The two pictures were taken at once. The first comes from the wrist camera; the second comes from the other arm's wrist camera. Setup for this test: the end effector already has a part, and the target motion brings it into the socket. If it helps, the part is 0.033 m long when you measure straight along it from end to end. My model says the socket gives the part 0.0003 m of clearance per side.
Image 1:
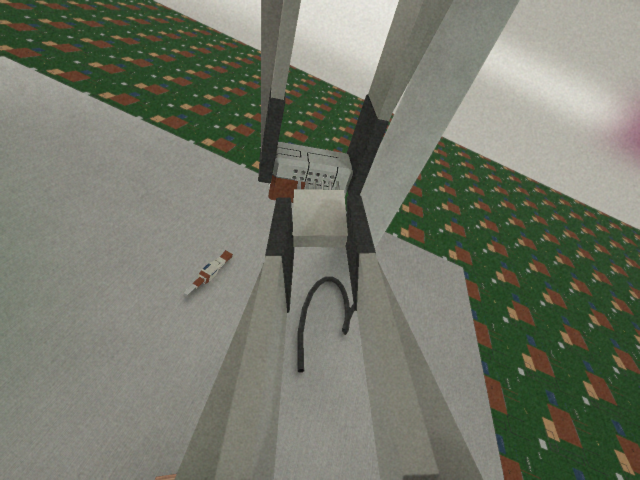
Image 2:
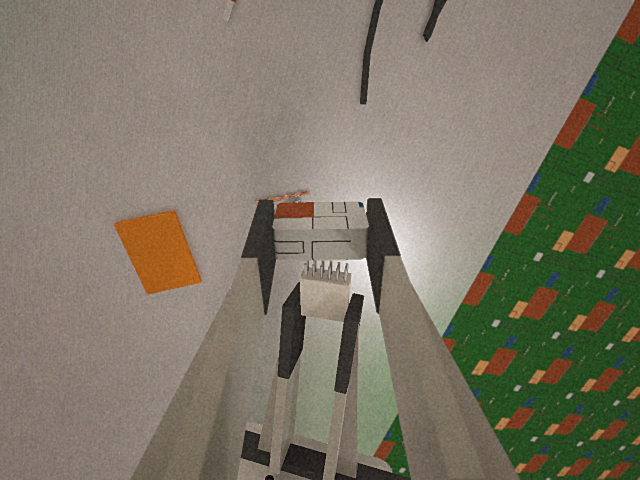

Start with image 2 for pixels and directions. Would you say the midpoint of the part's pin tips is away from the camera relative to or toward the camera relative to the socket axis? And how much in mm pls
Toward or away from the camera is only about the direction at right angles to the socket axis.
0 mm
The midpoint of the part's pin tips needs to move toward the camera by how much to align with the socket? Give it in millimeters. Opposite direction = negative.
0
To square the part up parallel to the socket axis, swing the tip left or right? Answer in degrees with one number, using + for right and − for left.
-1
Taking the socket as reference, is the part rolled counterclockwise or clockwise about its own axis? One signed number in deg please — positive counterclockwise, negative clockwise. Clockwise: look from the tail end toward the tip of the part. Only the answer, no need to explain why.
11
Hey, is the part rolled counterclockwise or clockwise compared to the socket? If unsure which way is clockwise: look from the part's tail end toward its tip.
Counterclockwise
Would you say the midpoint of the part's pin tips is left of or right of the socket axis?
Right
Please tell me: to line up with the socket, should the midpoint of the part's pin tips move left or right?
Left
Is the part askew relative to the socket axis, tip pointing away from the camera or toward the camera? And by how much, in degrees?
9° toward
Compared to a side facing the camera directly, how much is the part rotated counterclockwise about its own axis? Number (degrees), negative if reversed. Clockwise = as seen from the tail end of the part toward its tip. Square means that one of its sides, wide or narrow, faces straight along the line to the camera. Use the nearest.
9
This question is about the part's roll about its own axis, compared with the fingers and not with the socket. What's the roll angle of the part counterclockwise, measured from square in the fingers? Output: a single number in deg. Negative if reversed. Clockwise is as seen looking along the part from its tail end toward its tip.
-4
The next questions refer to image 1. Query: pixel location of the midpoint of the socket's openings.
x=313, y=177
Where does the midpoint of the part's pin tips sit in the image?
x=318, y=184
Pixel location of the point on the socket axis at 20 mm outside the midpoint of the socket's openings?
x=316, y=204
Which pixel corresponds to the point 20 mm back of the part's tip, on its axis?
x=319, y=217
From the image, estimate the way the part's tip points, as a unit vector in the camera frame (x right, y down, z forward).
[-0.02, -0.80, 0.60]
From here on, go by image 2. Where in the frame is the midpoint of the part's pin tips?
x=326, y=263
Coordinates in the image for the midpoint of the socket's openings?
x=321, y=254
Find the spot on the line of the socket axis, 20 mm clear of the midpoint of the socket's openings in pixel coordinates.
x=321, y=291
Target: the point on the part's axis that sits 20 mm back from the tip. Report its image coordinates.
x=325, y=294
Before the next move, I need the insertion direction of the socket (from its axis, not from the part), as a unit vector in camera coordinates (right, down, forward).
[-0.01, -0.86, -0.51]
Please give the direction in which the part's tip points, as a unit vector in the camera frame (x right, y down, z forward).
[0.01, -0.76, -0.64]
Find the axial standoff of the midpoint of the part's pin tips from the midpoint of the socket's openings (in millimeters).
5
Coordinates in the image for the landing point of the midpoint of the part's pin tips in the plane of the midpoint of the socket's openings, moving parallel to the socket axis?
x=326, y=254
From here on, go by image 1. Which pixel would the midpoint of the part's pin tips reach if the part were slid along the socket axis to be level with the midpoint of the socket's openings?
x=317, y=178
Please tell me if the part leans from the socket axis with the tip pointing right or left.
Right
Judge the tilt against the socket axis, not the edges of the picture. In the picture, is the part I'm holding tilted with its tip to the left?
No
